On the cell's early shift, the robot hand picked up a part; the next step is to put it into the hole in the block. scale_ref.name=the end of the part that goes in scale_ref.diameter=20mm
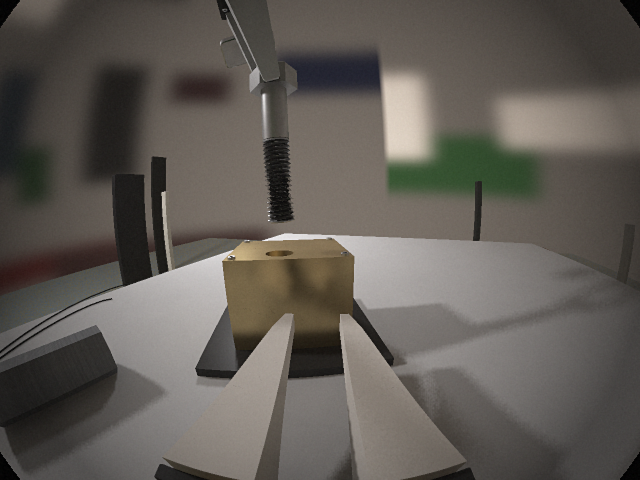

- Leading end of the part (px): (281, 221)
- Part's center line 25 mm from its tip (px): (278, 187)
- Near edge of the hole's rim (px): (279, 256)
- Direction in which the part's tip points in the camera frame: [0.07, 0.98, 0.21]
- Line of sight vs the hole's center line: 77°
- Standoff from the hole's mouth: 24 mm
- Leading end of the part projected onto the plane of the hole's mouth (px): (282, 253)
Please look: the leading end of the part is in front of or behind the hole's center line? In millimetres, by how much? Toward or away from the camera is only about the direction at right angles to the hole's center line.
Can't tell exactly from this view: somewhere between 6 mm in front and 8 mm behind. I'd look again from closer, or from another side.
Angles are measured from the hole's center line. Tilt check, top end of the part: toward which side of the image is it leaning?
Left
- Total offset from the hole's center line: 3 mm
